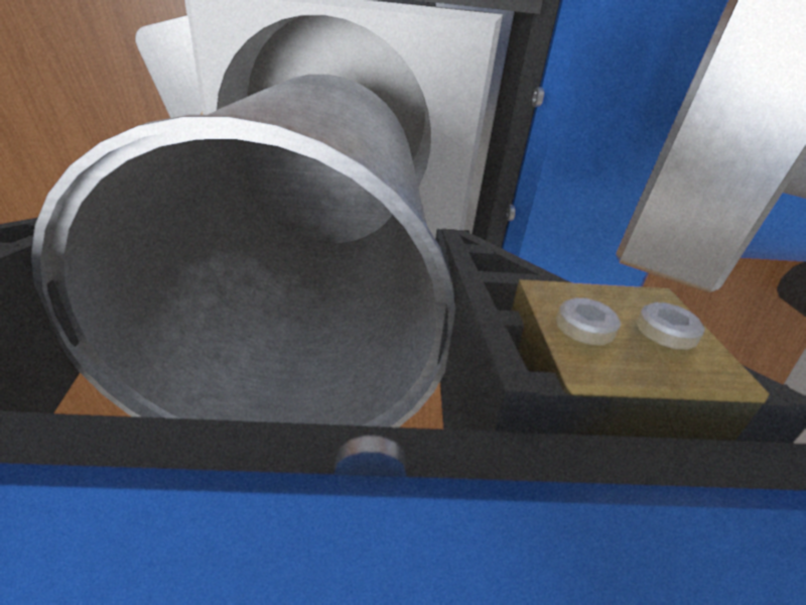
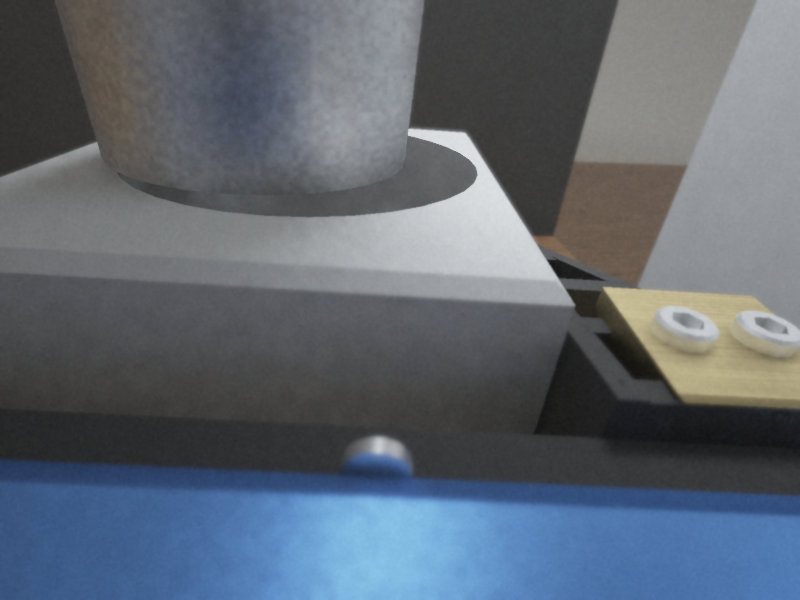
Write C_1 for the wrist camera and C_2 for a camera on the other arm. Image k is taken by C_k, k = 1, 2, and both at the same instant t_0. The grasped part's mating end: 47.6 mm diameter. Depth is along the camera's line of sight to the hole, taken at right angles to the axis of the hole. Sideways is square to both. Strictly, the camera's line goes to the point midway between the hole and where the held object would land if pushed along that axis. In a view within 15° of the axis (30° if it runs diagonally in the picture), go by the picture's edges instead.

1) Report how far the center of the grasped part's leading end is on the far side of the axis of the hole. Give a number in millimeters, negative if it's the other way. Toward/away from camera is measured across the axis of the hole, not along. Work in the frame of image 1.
6.6
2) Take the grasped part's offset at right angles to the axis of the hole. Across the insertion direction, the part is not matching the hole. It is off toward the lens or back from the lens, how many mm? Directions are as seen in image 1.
Back from the lens, 6.6 mm.
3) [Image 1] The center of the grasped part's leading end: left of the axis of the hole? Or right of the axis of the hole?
right
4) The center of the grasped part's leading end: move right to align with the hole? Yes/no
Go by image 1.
no
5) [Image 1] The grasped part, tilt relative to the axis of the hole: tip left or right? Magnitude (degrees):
1° right
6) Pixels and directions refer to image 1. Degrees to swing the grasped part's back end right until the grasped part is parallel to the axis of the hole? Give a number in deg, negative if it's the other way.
1
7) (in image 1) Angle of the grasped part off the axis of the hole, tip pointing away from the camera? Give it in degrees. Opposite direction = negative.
1
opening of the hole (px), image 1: (325, 140)
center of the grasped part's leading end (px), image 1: (327, 168)
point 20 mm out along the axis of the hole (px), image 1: (314, 163)
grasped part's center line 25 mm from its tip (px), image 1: (312, 200)
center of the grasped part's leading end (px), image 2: (265, 149)
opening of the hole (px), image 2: (309, 155)
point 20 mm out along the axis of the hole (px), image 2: (304, 18)
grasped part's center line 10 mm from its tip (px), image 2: (261, 85)
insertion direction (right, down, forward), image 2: [-0.07, 0.85, 0.52]
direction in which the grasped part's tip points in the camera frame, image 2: [-0.08, 0.85, 0.52]
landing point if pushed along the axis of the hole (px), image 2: (265, 153)
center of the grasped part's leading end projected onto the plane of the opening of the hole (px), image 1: (327, 167)
